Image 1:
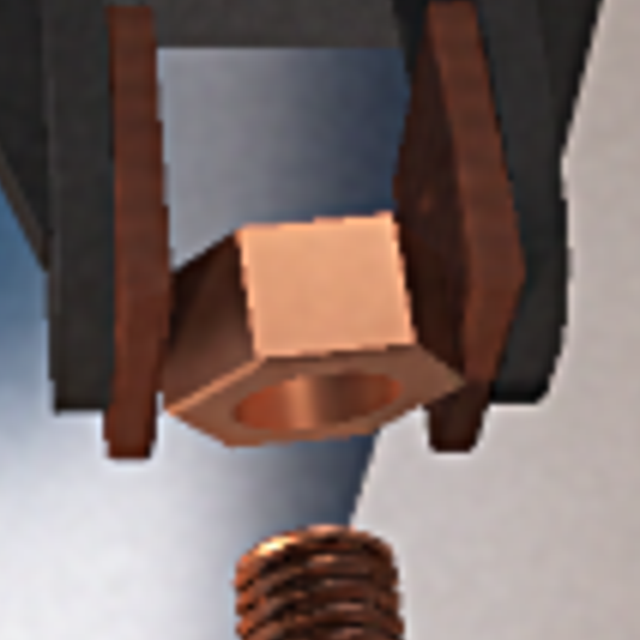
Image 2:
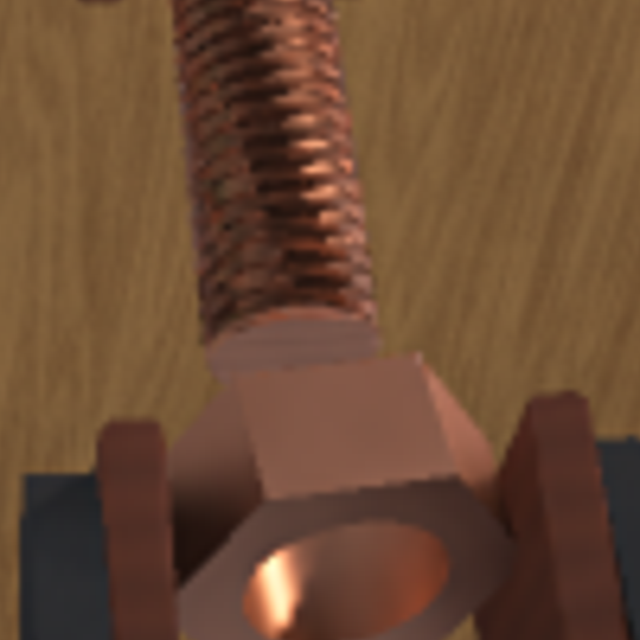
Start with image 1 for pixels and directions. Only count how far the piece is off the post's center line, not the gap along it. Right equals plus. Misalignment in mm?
0.9 mm

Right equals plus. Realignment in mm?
-0.9 mm

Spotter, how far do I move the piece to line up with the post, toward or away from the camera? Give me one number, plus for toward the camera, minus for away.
-3.4 mm

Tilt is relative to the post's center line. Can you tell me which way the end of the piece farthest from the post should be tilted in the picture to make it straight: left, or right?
Right

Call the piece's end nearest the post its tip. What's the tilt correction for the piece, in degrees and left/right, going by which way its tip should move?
2° left

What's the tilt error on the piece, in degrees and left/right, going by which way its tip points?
2° right

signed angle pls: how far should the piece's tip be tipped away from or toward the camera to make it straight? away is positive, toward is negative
-14°

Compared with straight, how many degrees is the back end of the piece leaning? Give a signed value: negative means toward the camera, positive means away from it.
-14°
